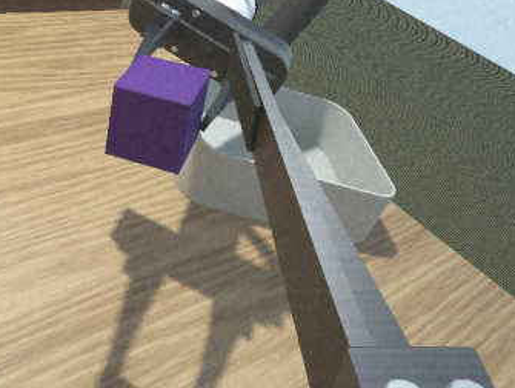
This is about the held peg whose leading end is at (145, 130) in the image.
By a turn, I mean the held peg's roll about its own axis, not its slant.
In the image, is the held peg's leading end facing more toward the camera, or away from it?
toward
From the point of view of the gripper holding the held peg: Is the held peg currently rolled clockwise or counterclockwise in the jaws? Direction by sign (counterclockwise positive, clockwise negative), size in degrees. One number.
-20
